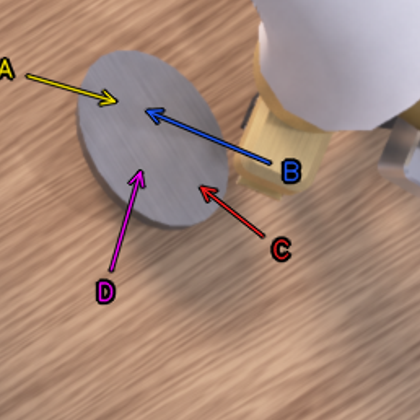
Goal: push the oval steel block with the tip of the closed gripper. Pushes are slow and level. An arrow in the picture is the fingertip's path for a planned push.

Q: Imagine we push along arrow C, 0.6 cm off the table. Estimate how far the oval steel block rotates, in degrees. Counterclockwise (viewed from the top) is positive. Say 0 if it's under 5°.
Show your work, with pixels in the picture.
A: The push goes from (262, 235) to (201, 187).
In the picture, it goes mostly left.
The center of mass is at (149, 141).
The push's line passes through the center of mass.
Pushing left, through the center of mass, slides it with almost no turn.
Answer: 0
